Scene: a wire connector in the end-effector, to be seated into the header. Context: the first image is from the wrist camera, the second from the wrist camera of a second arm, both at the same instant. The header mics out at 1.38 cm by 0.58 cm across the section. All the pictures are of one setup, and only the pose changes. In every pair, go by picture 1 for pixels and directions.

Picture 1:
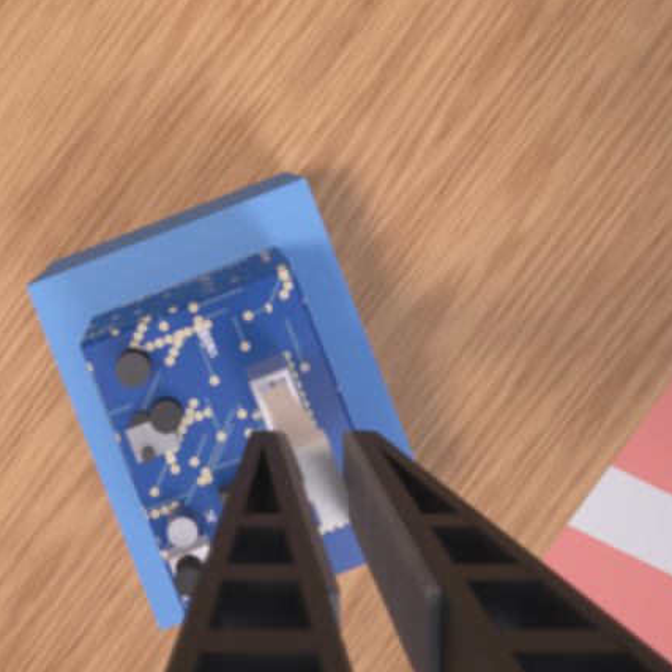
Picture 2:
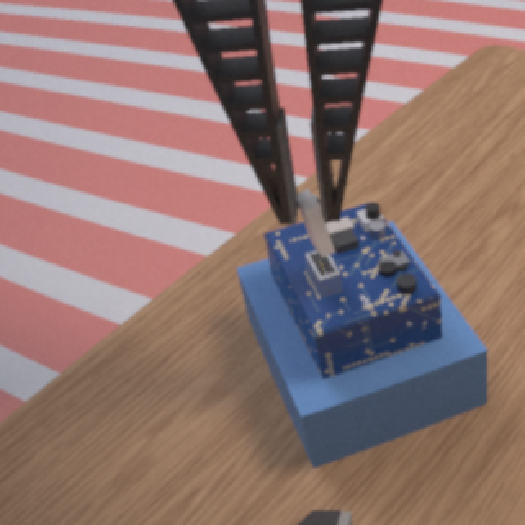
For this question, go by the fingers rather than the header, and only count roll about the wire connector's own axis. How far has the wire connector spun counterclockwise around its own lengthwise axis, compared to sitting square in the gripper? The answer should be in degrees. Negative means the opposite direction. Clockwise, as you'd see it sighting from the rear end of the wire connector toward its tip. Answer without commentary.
+21.3
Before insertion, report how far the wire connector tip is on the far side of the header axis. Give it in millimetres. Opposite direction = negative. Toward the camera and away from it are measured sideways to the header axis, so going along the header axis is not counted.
-4
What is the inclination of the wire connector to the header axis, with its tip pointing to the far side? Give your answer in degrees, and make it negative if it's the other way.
-8.7
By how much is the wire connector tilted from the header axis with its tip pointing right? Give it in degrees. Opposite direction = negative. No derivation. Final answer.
-8.0
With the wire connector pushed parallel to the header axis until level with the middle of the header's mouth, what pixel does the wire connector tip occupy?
(275, 397)

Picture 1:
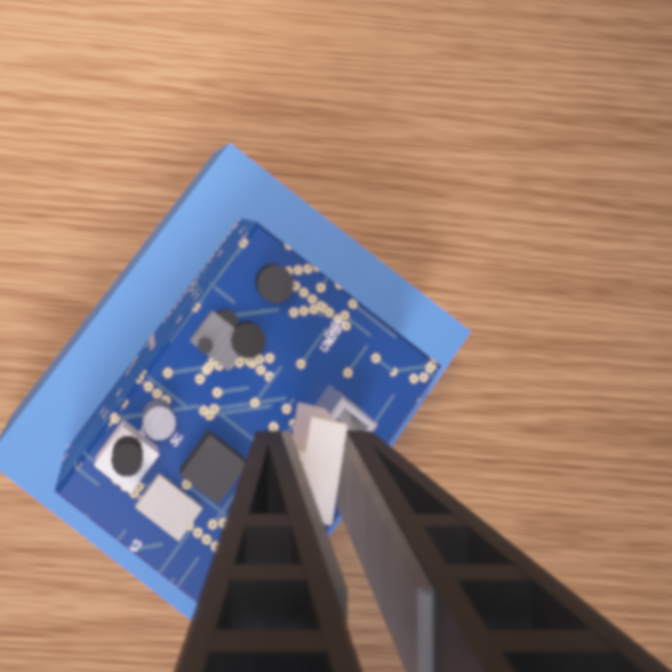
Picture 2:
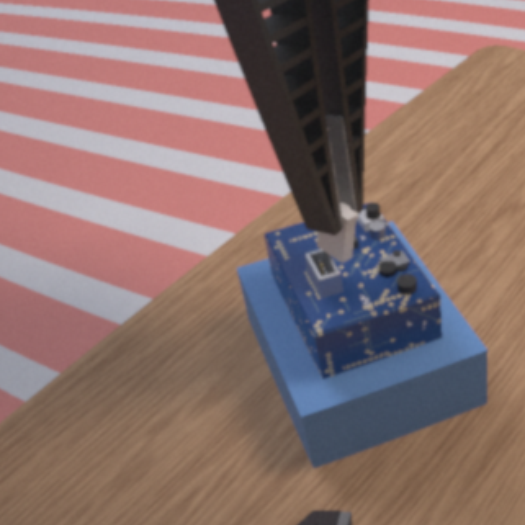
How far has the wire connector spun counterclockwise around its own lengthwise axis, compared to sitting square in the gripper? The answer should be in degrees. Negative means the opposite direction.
-12.1
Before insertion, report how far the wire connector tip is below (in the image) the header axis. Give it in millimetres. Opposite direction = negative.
-2
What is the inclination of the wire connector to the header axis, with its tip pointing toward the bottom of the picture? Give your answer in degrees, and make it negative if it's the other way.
+7.7
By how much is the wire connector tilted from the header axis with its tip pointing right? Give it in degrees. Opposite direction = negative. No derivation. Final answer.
+6.9
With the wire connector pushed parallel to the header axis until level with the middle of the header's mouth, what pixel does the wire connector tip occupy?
(303, 439)
